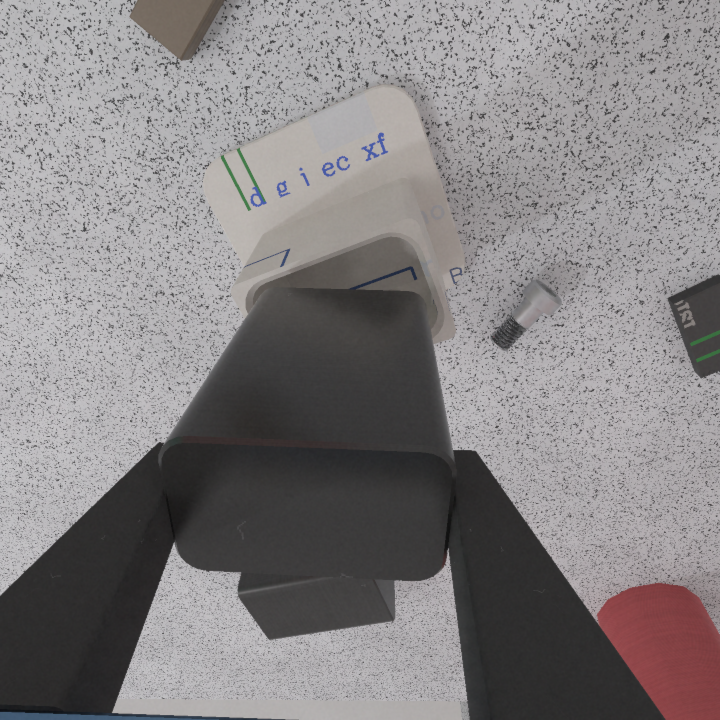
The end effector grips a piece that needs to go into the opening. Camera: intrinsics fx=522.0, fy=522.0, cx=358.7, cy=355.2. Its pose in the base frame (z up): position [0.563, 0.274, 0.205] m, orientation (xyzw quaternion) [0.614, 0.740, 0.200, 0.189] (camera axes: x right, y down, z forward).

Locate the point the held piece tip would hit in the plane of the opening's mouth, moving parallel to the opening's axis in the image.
[343, 323]

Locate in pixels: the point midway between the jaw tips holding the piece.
[317, 464]

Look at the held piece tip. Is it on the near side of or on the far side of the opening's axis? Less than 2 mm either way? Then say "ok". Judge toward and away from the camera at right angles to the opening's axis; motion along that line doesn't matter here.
far side

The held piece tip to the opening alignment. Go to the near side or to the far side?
near side

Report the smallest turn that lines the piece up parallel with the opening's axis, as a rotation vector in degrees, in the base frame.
[-2, 5, 0]

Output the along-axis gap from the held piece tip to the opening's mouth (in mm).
8 mm

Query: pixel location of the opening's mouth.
[345, 312]

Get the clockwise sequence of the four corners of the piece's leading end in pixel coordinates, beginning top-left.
[259, 288], [425, 293], [418, 381], [266, 375]

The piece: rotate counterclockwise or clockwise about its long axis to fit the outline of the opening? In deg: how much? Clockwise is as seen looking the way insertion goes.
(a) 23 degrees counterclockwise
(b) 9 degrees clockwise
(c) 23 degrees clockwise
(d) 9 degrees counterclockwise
a

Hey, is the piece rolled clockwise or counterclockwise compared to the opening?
clockwise

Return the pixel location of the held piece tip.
[342, 336]

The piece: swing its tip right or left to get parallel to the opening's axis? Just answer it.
left

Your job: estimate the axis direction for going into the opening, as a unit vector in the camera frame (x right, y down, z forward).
[0.03, -0.53, 0.85]

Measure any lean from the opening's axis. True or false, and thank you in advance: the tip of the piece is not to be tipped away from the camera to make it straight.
True

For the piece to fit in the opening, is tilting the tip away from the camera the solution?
No

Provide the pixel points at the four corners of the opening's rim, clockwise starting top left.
[242, 293], [407, 231], [444, 330], [292, 380]

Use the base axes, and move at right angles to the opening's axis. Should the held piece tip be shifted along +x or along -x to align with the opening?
-x

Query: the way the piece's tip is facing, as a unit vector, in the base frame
[0.09, 0.03, -1.00]
